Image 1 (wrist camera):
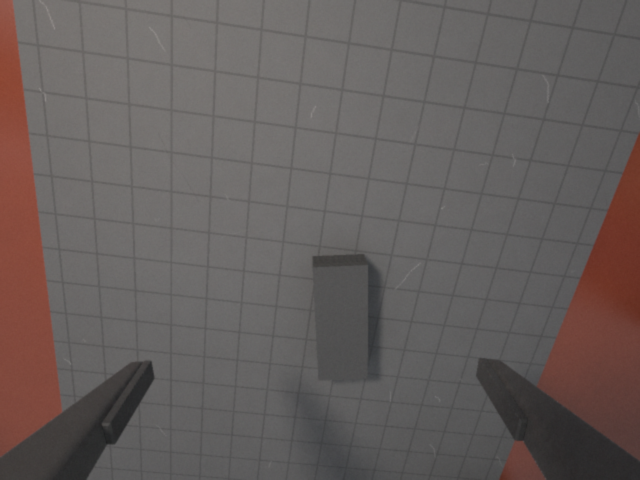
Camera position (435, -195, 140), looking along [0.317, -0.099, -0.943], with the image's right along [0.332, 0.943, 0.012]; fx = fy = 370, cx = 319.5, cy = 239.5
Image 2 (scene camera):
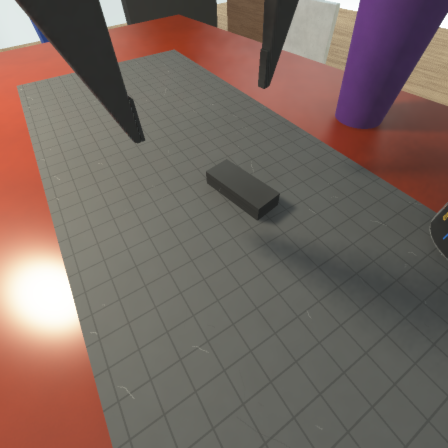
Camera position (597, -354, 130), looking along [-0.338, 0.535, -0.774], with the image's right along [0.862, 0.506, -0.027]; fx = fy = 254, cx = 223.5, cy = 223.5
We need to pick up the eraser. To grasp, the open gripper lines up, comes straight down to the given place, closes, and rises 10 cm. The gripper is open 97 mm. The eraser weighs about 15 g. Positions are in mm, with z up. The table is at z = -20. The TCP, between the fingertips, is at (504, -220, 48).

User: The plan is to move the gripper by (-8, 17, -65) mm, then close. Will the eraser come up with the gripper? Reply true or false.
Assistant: false
